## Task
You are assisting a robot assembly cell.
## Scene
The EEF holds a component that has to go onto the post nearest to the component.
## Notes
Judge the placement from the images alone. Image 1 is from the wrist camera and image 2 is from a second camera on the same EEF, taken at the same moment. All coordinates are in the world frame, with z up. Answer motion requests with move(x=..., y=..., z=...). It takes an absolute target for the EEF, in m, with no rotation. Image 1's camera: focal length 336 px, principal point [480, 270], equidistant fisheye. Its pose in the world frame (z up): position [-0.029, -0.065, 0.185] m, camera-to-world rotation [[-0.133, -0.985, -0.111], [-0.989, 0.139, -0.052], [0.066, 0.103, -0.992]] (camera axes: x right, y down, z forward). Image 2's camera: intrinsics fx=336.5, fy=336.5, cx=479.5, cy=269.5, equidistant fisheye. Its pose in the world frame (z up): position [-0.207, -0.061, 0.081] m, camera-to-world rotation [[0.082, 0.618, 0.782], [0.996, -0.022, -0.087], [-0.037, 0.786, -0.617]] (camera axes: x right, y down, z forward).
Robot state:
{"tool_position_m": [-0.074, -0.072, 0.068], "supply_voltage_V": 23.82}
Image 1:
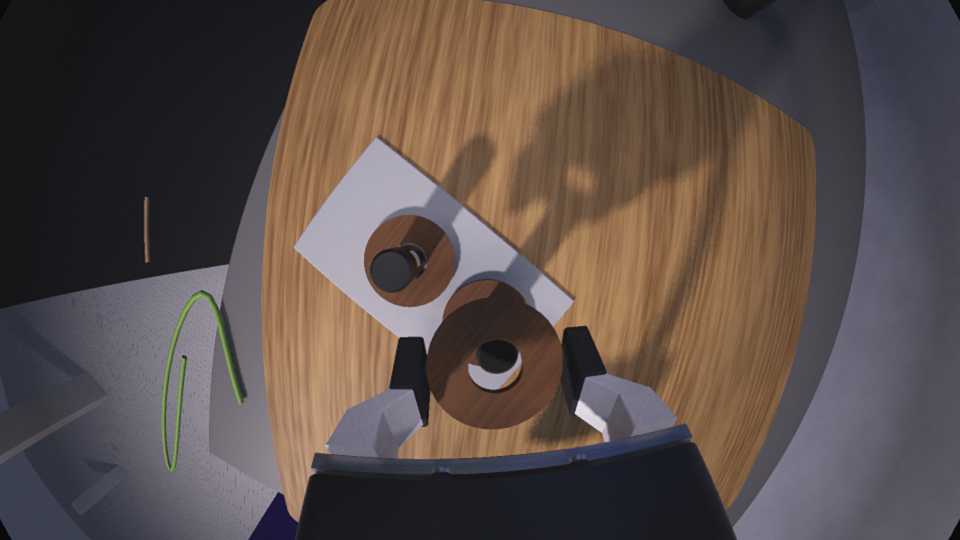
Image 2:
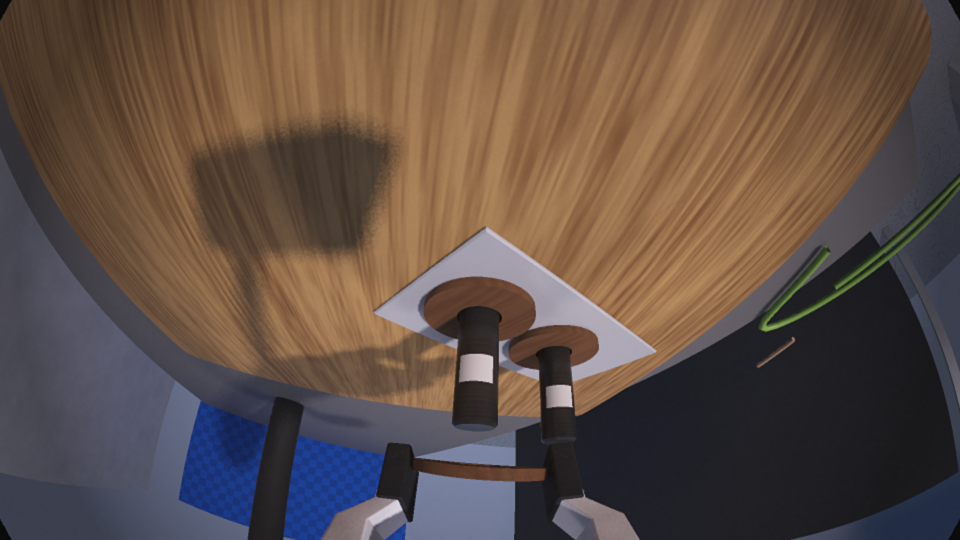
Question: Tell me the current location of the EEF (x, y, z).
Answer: [-0.074, -0.072, 0.068]
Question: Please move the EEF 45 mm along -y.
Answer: move(x=-0.074, y=-0.117, z=0.068)
